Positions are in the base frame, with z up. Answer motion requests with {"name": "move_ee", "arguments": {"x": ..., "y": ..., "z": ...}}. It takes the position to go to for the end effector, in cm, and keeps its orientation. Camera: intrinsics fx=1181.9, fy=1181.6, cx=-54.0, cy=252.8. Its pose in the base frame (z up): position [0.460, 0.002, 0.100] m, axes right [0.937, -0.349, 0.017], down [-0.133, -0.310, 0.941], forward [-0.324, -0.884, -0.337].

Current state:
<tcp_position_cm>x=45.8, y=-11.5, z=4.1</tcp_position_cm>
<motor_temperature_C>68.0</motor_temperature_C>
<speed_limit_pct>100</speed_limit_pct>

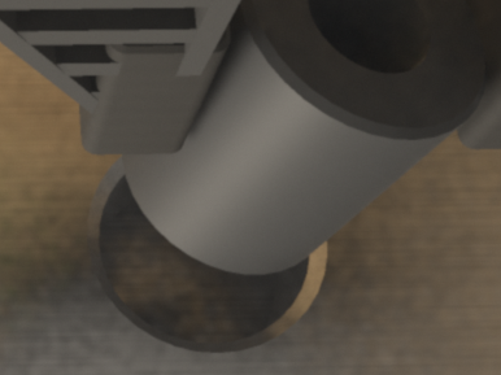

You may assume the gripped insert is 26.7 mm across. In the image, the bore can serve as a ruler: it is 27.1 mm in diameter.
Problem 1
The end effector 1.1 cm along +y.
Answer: {"name": "move_ee", "arguments": {"x": 45.8, "y": -10.4, "z": 4.1}}
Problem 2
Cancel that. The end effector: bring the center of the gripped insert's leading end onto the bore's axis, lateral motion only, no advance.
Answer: {"name": "move_ee", "arguments": {"x": 45.8, "y": -11.5, "z": 4.4}}
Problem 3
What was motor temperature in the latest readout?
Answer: 68.0 C
